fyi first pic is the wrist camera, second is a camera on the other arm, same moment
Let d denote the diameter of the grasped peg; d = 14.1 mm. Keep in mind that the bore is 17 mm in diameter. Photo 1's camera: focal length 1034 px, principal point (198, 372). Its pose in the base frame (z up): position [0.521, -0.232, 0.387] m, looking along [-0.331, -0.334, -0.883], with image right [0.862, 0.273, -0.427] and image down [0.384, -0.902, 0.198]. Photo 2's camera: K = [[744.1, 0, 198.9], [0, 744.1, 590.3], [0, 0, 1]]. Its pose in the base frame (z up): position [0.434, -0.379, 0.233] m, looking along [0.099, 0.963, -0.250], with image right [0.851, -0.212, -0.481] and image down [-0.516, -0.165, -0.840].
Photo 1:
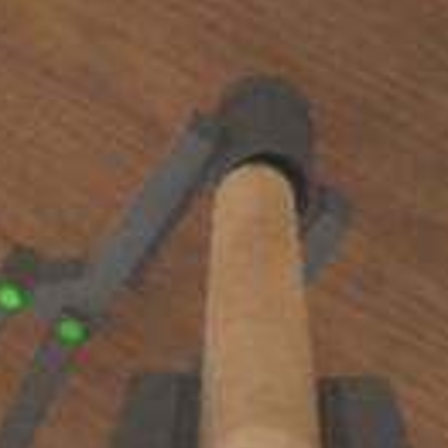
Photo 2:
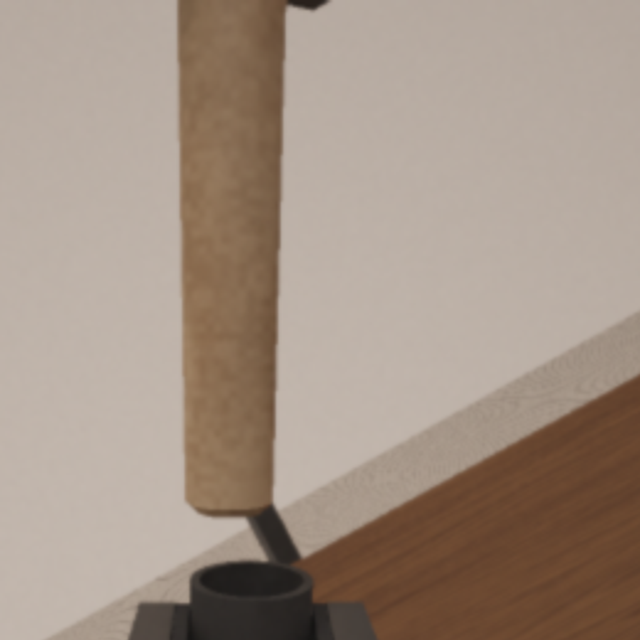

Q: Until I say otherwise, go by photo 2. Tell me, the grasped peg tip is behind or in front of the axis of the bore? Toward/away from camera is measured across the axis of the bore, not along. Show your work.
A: Photo 2: leading end at (228, 510), bore at (251, 579)
Photo 1: leading end at (254, 199), bore at (265, 195)
Let g be the gap along the axis, d the offset away from photo 2's camera, and s the offset to the right in photo 2
s ≈ -3.7 mm
In photo 2 it looks 10.9 mm out along the axis: 0.94 g + 0.33 d + 0.01 s = 10.9
In photo 1 it looks 0.6 mm out along the axis: 0.35 g - 0.76 d + 0.55 s = 0.6
Solving: g = 11.1 mm, d = 1.6 mm
Answer: behind
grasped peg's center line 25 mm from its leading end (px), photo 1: (255, 255)
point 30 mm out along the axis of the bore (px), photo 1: (268, 259)
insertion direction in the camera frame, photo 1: [0.04, -0.50, 0.86]
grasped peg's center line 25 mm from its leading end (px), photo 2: (229, 346)
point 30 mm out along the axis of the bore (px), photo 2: (254, 388)
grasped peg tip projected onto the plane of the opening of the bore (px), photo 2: (228, 575)
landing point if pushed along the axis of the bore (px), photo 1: (253, 178)
